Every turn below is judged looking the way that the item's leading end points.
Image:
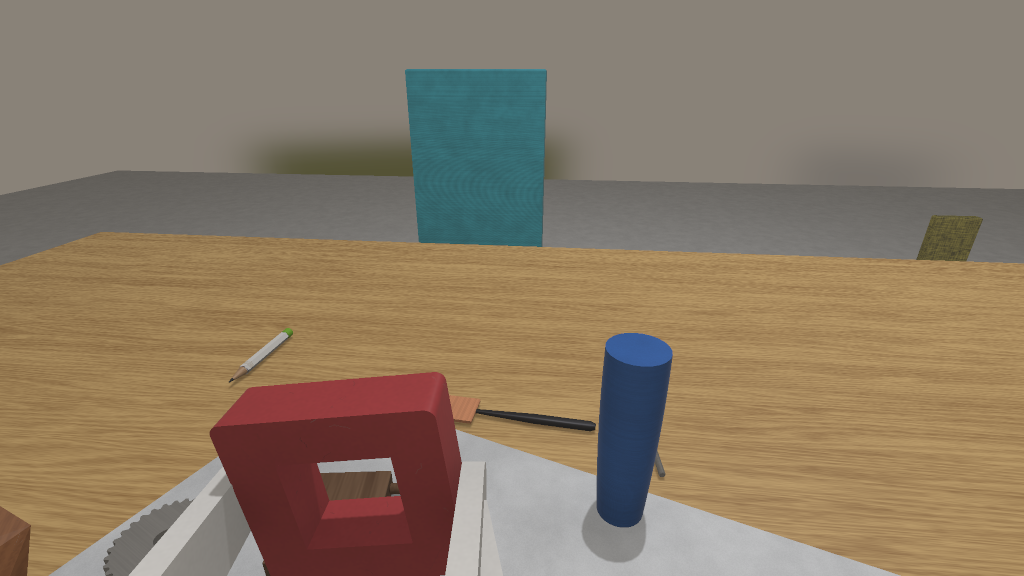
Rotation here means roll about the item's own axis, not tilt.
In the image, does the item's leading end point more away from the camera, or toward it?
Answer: Away
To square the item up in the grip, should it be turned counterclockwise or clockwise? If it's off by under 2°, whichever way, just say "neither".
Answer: Clockwise
